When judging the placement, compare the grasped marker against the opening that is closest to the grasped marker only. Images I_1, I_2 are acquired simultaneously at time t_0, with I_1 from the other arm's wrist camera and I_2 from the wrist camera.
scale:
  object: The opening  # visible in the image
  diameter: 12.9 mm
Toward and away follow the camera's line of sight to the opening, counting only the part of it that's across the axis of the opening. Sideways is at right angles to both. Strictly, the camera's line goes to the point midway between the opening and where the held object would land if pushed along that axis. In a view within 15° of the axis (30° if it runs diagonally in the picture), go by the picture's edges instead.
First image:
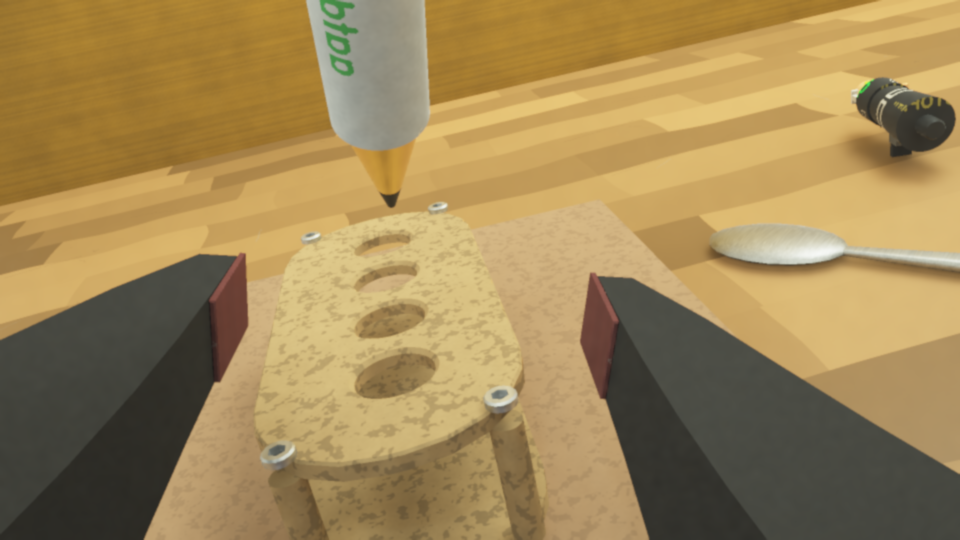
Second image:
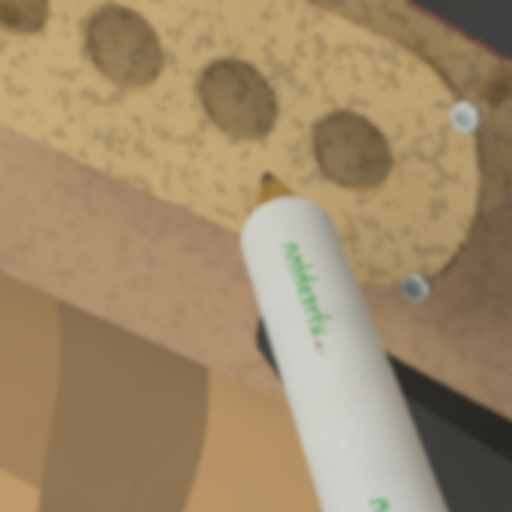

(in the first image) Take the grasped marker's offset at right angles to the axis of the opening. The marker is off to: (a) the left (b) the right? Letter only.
b

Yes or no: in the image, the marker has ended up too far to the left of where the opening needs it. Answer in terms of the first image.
No

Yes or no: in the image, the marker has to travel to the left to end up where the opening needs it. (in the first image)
Yes

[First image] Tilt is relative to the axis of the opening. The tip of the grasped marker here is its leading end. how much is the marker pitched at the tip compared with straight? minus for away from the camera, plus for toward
-34°

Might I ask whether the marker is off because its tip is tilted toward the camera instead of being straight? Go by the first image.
No

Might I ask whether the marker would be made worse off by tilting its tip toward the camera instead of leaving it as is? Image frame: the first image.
No

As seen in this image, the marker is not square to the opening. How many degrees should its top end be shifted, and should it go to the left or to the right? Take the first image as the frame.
4 degrees, to the left

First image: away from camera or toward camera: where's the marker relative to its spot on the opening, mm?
away from camera, 2.6 mm

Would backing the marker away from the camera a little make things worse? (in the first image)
Yes

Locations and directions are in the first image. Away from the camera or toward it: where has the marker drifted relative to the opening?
Away from it
